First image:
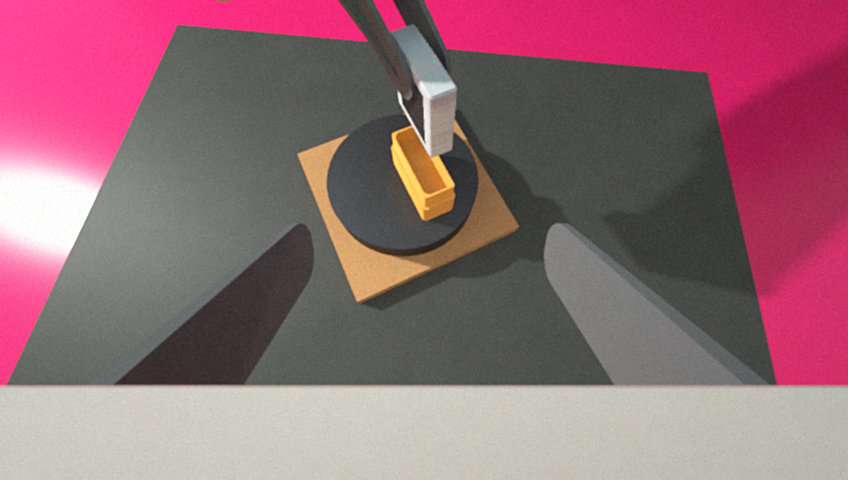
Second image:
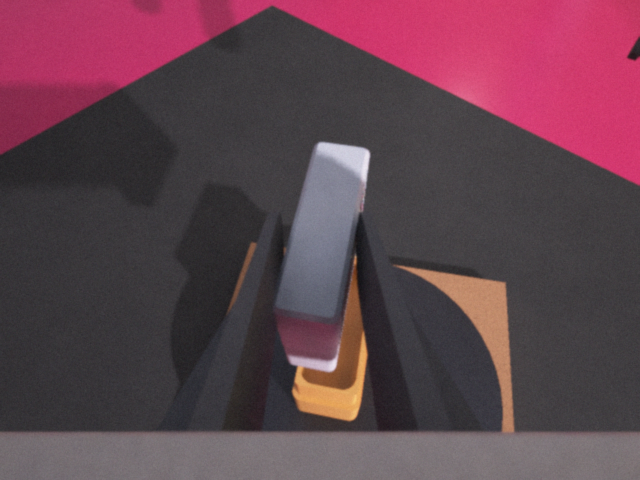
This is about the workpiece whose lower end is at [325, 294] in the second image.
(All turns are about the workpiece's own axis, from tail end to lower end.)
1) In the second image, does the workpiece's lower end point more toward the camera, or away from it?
away
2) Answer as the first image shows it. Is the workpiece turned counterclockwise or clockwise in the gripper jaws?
clockwise
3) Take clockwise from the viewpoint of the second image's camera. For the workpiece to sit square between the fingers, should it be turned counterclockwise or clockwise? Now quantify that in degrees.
counterclockwise, 11°
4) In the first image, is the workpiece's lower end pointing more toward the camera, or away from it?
away
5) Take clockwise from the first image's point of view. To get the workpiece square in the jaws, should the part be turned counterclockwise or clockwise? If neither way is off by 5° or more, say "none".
counterclockwise
